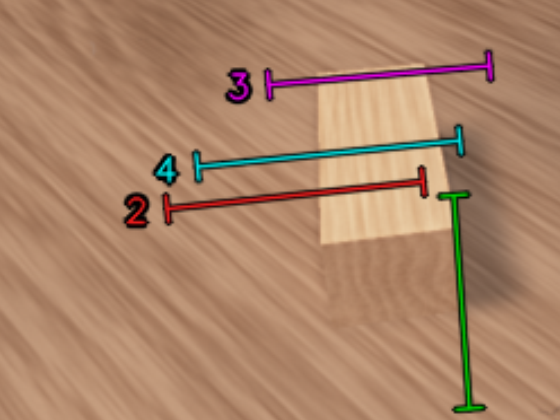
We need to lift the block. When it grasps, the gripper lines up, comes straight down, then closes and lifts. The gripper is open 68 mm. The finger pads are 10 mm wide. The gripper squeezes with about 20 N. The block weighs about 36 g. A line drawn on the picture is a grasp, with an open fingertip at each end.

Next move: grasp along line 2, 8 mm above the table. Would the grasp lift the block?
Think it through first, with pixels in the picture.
Open fingertips: [167, 208] and [423, 181]
Way in: a finger hits the block at [418, 119].
Answer: No
